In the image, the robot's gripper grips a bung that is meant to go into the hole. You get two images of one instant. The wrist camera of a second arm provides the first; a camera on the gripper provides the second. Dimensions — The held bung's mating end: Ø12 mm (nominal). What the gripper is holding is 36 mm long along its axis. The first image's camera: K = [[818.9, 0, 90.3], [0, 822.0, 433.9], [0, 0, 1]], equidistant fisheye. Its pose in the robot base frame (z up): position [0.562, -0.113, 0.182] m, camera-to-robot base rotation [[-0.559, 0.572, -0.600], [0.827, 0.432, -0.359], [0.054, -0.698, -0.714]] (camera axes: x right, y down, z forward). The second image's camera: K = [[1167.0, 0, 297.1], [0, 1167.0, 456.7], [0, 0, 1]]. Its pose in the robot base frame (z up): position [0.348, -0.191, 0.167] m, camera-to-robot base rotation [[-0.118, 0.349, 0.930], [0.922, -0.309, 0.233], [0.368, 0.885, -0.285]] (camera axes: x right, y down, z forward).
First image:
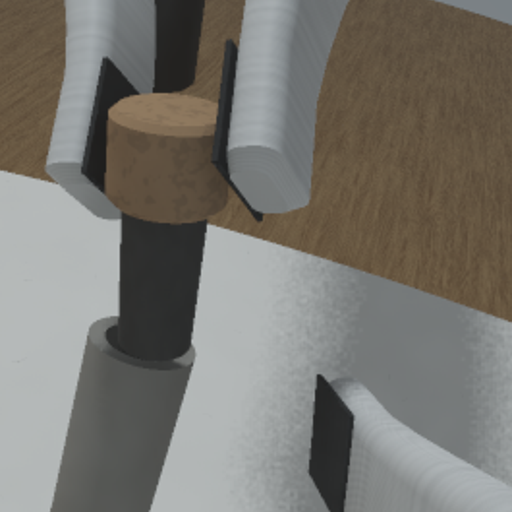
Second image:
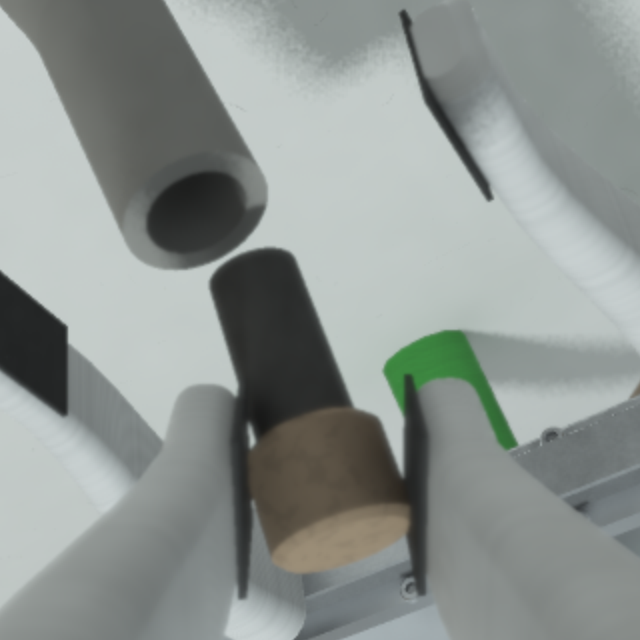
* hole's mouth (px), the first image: x=142, y=341
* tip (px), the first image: x=154, y=340
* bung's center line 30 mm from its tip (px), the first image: x=169, y=154
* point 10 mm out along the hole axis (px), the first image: x=156, y=287
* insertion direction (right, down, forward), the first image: [-0.19, 0.82, 0.55]
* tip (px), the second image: x=252, y=275
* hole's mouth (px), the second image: x=196, y=213
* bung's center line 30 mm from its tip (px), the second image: x=328, y=493
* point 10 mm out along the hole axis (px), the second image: x=227, y=272
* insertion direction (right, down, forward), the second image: [-0.39, -0.77, 0.50]
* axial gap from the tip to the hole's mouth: 5.1 mm
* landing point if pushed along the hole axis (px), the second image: x=238, y=246
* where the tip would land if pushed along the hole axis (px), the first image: x=147, y=368

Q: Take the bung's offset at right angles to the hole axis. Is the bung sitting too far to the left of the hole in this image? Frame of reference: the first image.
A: No

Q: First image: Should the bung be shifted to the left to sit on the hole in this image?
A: Yes

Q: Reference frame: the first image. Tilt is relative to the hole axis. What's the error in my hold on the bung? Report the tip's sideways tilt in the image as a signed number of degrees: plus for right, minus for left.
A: 8°

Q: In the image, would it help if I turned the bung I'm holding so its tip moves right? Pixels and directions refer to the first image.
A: No

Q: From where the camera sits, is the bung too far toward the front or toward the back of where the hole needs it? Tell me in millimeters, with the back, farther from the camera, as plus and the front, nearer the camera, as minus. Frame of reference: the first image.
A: -8.9 mm

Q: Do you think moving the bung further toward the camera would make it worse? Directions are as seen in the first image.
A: Yes

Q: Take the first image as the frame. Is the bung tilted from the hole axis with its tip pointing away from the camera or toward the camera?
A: away

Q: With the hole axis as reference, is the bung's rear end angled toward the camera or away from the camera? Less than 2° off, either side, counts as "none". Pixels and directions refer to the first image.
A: toward
